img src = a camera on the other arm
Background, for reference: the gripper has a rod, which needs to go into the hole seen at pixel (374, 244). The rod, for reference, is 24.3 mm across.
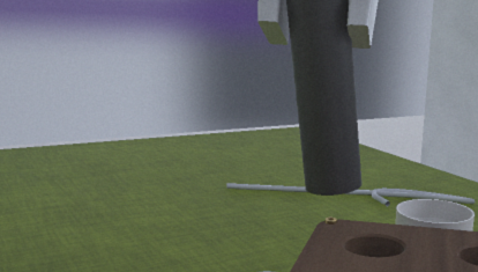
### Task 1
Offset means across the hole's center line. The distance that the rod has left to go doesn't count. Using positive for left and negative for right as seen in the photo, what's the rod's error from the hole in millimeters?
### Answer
+18.5 mm

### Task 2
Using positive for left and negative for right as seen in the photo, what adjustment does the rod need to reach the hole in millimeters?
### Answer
-18.5 mm

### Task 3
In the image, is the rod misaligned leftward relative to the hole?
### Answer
Yes

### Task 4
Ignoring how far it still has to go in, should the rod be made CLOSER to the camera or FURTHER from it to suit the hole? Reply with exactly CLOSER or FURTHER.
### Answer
CLOSER

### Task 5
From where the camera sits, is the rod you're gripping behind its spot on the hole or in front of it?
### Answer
Behind

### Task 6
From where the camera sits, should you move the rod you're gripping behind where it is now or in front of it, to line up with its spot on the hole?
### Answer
In front

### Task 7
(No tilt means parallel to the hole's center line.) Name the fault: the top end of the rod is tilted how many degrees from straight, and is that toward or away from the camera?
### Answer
3 degrees toward the camera

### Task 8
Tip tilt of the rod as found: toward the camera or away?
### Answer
As found, the tip is tilted 3° away from the camera.

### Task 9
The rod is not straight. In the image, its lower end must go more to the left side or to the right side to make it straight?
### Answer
left
